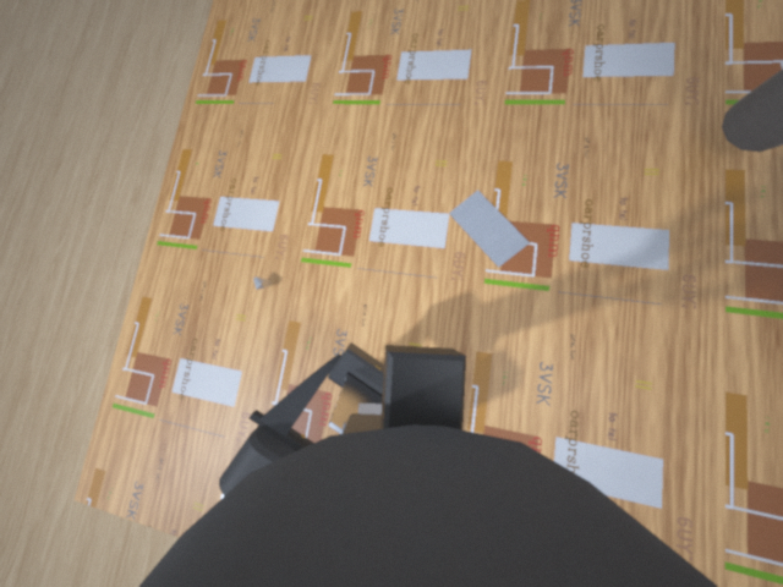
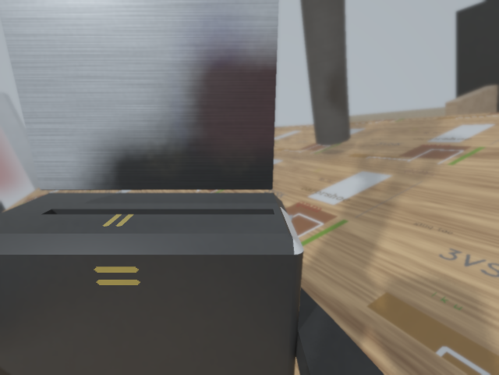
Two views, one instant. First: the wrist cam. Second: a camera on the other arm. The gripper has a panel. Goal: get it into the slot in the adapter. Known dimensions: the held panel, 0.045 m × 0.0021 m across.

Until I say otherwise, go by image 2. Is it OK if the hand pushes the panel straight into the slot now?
Yes. It's lined up and straight, so guide it straight in.
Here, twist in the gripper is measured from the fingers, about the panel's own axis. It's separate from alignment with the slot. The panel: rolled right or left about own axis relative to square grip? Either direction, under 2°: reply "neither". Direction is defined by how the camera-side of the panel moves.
left
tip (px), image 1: (371, 391)
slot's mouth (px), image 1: (371, 389)
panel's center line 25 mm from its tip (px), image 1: (371, 402)
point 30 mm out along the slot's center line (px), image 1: (371, 402)
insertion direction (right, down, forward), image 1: [-0.06, 0.04, 1.00]
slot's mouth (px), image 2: (160, 211)
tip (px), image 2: (158, 188)
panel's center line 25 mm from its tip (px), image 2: (144, 47)
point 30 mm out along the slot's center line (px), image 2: (144, 45)
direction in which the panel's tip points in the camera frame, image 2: [0.00, 0.96, 0.29]
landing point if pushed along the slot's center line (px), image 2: (160, 211)
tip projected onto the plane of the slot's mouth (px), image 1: (371, 389)
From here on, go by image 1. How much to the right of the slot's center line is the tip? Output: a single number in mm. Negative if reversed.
0.0
